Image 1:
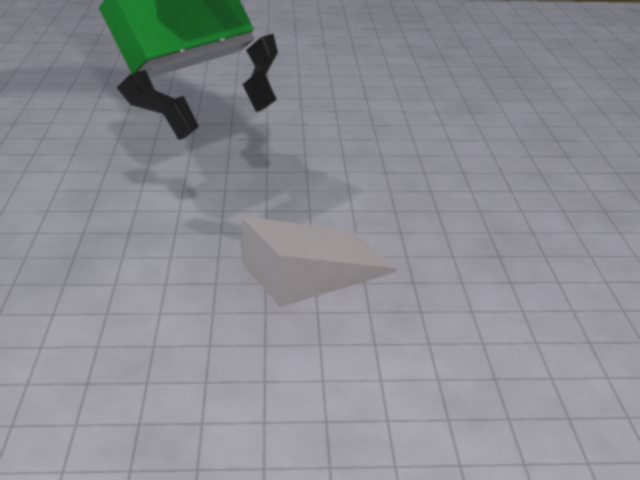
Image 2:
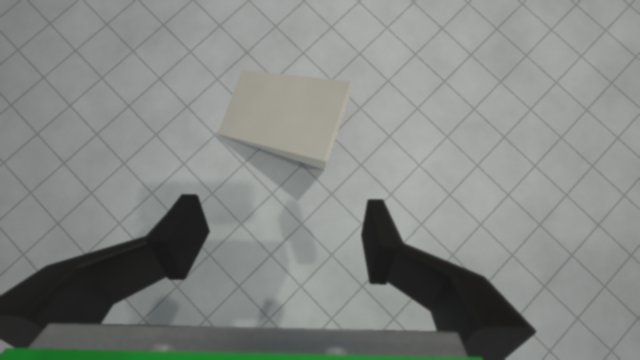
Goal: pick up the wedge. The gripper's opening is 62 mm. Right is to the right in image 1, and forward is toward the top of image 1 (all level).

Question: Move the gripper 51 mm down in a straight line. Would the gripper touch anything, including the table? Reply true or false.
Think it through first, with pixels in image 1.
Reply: Path of the gripper's tip: (229, 119) to (231, 188)
Height above the table: 93 mm to 41 mm
Nothing is in the way.
Answer: false
